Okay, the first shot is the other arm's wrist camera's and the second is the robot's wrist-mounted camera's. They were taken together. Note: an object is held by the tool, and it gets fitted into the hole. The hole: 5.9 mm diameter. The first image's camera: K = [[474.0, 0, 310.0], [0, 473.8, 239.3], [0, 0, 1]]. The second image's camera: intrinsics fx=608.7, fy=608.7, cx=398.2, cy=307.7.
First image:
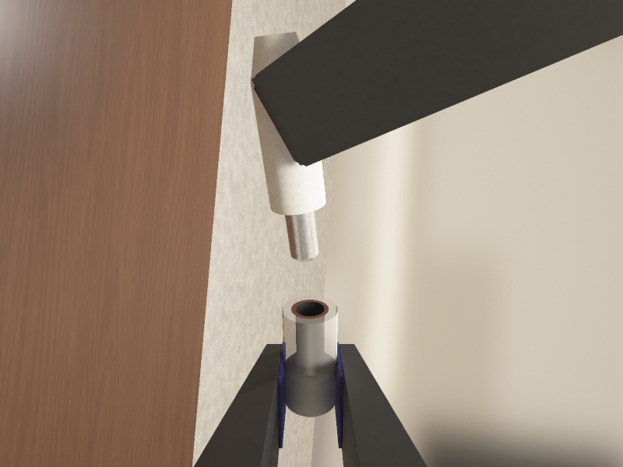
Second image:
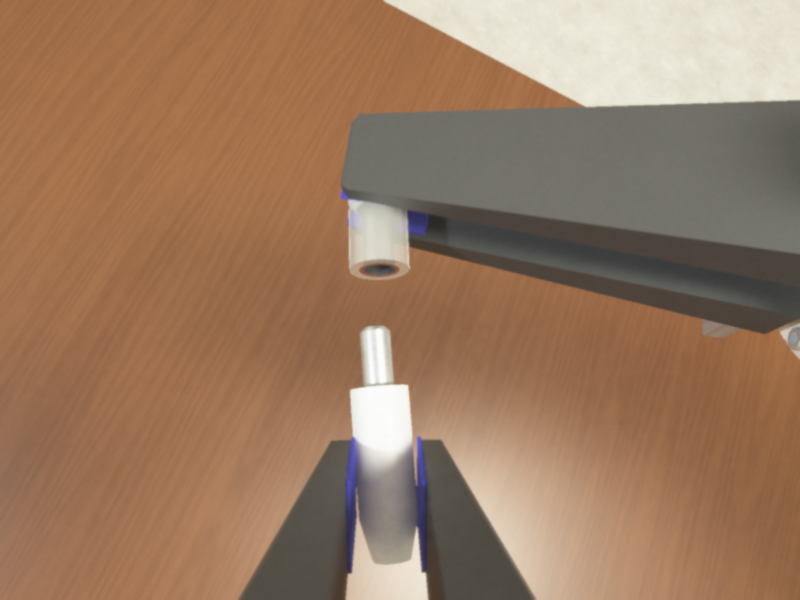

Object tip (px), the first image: (305, 257)
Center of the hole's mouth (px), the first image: (309, 309)
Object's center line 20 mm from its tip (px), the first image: (291, 157)
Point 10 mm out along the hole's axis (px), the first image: (309, 263)
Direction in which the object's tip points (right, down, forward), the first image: [0.12, 0.91, 0.41]
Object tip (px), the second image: (374, 327)
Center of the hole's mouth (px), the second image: (379, 270)
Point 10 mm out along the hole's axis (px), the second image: (380, 321)
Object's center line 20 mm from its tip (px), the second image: (382, 439)
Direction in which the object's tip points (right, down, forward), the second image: [-0.08, -0.98, 0.18]
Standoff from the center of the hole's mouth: 10.8 mm
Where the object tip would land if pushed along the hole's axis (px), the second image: (373, 271)
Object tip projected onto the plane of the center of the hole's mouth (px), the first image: (305, 306)

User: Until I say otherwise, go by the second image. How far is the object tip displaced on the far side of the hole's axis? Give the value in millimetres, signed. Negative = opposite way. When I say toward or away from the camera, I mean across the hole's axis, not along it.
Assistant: 0.9

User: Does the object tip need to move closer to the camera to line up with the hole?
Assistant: Yes

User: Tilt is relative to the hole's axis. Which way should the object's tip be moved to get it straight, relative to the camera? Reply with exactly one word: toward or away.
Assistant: away

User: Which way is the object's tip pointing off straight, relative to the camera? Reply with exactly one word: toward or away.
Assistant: toward
